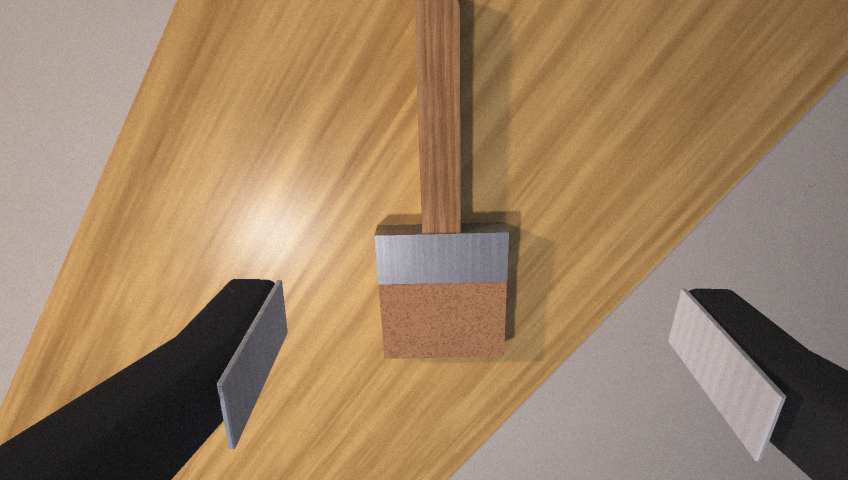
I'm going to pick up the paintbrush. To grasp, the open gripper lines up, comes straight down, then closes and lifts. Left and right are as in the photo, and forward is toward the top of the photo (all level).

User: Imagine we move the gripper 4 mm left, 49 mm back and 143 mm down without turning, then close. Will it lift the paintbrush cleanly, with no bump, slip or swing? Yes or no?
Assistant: Yes
